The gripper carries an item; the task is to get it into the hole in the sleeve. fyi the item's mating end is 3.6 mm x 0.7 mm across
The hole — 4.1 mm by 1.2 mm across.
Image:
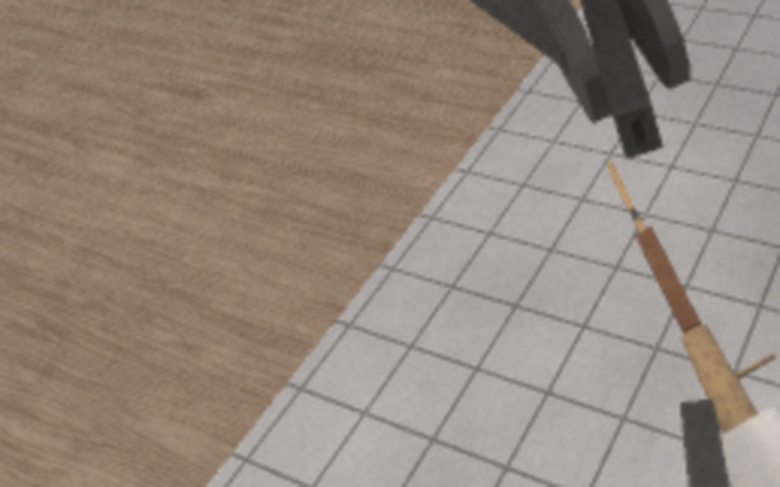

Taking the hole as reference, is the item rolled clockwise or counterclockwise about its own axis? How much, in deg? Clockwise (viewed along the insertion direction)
Can't tell exactly from this view: probably between 22 degrees clockwise and 8 degrees counterclockwise. I'd look again from closer, or from another side.
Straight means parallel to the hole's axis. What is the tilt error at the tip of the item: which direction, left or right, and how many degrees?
Left, 11°
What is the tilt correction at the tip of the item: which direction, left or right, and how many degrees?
Right, 11°
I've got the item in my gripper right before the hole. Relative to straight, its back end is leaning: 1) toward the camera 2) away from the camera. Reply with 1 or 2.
2
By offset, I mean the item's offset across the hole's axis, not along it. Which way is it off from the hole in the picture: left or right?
Left
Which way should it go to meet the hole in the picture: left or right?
Right
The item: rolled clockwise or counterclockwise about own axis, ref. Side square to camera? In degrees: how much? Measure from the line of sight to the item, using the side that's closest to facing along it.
Unclear from this view: somewhere between 21 degrees clockwise and 9 degrees counterclockwise. I'd look again from closer, or from another side.
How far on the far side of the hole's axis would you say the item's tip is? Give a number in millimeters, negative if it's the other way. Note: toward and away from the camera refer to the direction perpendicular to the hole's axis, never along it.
-2.9
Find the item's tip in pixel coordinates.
(611, 169)
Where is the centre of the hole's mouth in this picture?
(638, 132)
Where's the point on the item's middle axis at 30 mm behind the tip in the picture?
(757, 458)
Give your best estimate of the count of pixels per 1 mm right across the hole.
9.0
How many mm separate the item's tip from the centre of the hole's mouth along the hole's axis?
7.0 mm
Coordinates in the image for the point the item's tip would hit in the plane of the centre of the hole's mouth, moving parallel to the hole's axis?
(599, 123)
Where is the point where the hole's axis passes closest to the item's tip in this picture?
(652, 178)
